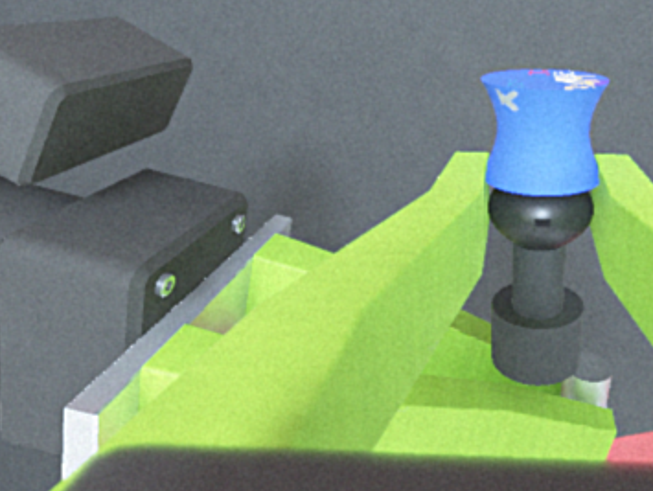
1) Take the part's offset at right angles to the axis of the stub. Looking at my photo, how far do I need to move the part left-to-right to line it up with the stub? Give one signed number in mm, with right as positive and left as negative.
+13.6 mm

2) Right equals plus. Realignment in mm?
13.6 mm

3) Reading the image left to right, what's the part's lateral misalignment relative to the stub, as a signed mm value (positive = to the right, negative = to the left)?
-13.6 mm

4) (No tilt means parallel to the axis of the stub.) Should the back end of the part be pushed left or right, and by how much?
Right, 5°
